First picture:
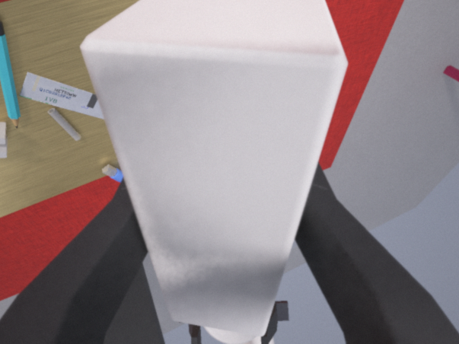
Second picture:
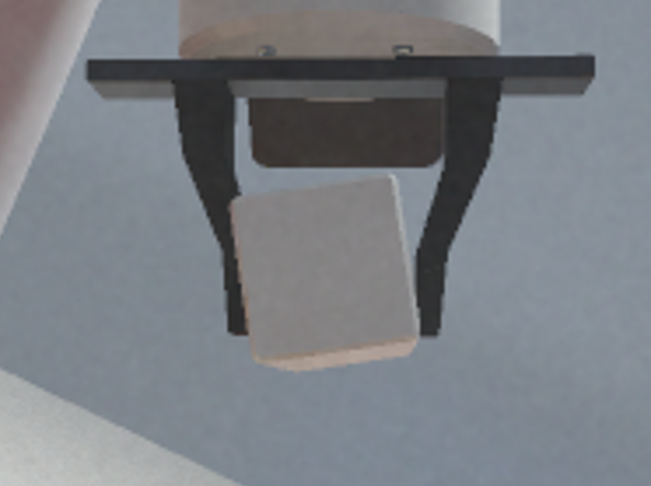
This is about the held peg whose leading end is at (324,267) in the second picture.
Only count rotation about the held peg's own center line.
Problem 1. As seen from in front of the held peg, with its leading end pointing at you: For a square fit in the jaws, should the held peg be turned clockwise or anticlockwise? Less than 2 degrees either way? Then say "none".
clockwise
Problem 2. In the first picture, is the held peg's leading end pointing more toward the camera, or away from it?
away
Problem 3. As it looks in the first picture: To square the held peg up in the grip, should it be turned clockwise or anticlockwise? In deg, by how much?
anticlockwise, 9 degrees
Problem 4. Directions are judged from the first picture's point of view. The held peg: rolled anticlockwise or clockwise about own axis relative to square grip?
clockwise
